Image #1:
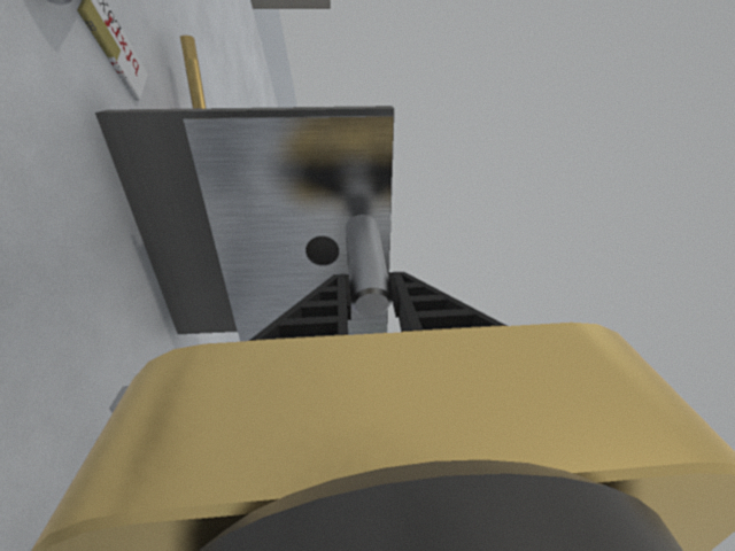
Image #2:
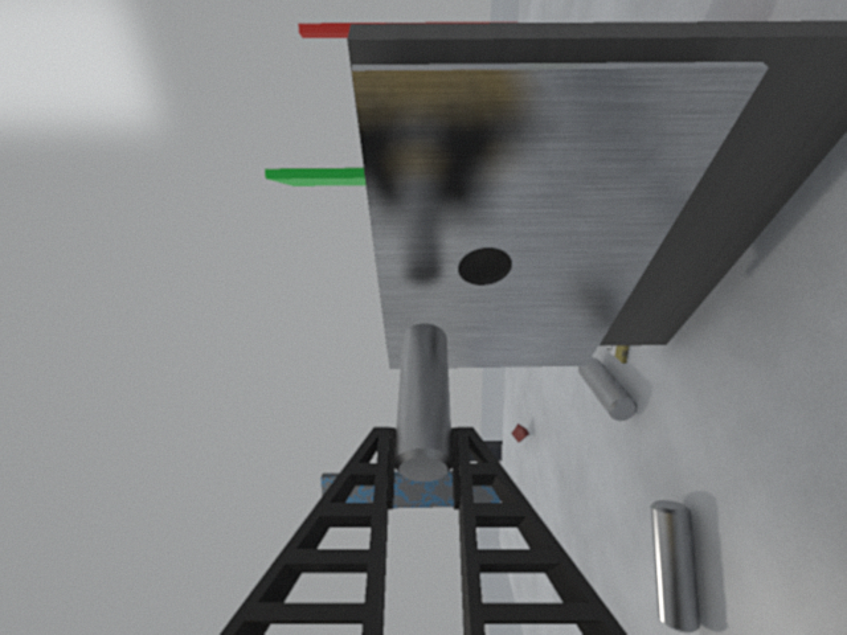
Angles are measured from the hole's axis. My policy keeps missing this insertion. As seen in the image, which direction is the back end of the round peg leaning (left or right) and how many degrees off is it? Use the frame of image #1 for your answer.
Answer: Right, 2 degrees

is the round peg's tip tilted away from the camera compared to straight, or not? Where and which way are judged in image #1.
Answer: no

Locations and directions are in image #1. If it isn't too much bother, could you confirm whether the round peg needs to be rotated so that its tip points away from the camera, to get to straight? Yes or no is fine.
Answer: Yes

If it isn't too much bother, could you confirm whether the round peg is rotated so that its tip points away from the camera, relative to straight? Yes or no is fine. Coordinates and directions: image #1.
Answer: No

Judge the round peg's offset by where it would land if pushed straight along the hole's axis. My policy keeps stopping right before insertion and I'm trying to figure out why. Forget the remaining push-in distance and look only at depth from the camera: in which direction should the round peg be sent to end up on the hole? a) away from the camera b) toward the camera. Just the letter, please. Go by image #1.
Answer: a

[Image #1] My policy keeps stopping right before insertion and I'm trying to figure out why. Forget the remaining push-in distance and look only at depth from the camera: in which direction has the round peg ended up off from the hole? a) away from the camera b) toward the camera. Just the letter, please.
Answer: b

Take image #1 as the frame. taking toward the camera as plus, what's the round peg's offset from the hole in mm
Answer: +16.3 mm

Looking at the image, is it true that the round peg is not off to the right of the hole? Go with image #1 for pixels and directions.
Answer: No

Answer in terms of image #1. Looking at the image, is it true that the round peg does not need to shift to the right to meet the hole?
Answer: Yes
